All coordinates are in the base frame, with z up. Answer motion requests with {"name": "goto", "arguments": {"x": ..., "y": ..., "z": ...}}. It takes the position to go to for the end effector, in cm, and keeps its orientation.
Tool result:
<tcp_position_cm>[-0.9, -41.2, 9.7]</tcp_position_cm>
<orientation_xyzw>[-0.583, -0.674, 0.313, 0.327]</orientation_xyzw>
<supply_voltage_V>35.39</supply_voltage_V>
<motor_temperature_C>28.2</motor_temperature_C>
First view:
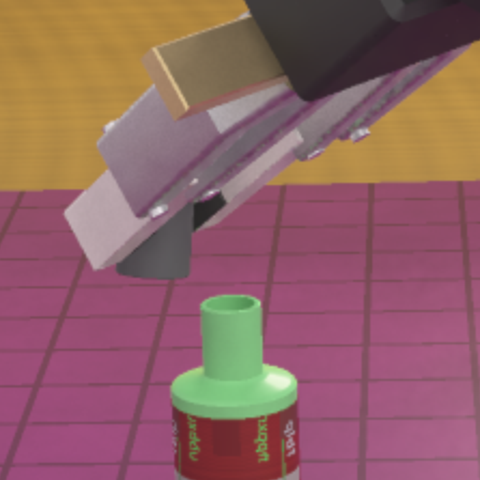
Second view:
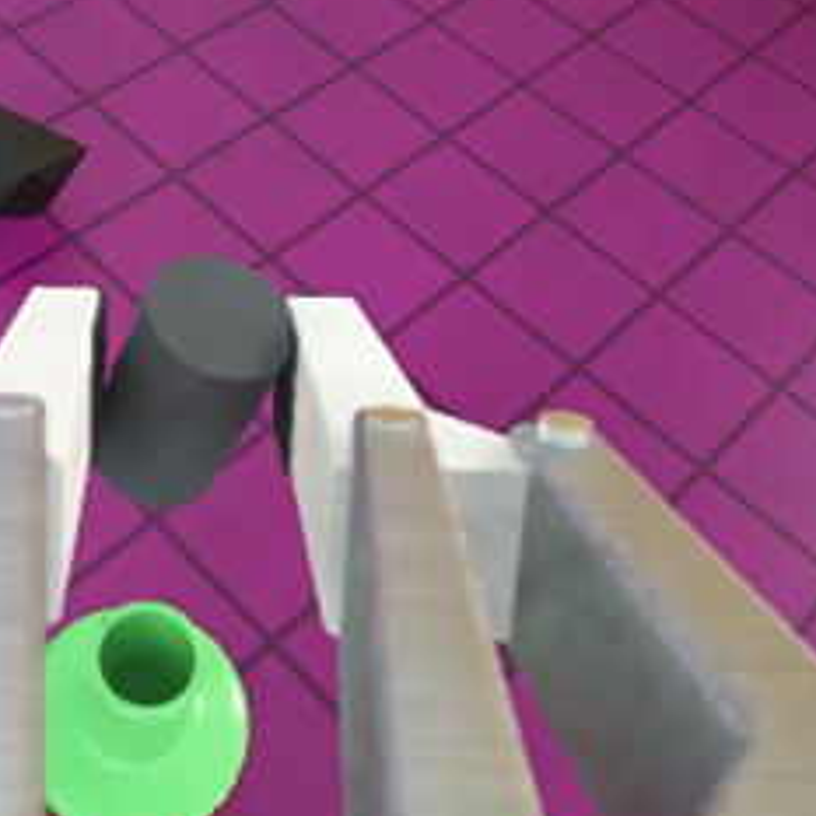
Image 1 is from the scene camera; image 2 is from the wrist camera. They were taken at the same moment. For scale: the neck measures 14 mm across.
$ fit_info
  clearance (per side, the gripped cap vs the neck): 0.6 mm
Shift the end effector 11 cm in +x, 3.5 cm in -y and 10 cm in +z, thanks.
{"name": "goto", "arguments": {"x": 10.1, "y": -44.7, "z": 19.7}}
